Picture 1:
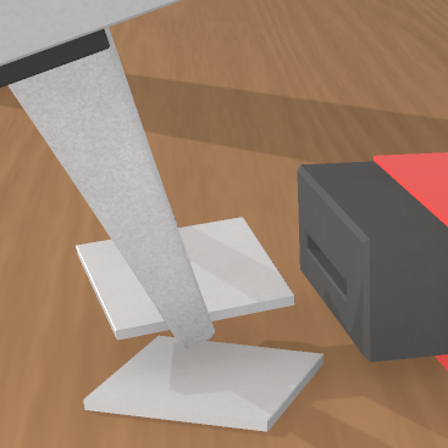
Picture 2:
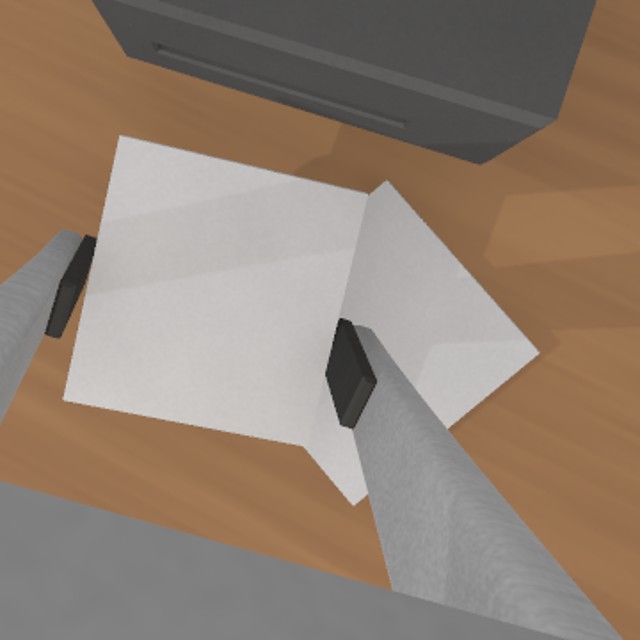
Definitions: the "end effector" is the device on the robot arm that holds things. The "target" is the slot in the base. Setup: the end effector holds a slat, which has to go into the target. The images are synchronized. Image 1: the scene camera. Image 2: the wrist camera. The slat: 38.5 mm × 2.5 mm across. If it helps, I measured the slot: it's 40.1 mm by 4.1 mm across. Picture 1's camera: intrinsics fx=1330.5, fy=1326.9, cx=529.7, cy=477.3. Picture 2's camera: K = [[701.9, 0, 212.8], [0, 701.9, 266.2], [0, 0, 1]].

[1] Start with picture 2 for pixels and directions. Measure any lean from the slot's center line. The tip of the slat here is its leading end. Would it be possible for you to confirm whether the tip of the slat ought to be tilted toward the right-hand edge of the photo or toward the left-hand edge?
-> It ought to be tilted toward the right-hand edge.
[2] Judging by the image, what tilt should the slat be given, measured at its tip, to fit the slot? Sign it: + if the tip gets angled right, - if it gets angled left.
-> 6°
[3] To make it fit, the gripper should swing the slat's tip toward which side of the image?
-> Right
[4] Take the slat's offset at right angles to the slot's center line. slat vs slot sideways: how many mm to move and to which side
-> 0.9 mm, right
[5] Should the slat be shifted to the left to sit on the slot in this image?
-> No
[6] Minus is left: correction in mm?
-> 0.9 mm
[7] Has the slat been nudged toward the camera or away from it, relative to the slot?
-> Toward it
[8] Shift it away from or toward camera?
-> Away
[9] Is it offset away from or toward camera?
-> Toward
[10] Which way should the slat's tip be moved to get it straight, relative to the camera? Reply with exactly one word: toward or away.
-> away
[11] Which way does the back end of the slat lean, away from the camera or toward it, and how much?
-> Away from the camera, 4 degrees.
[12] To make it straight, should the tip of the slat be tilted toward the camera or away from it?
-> The tip should be tilted 4° away from the camera.
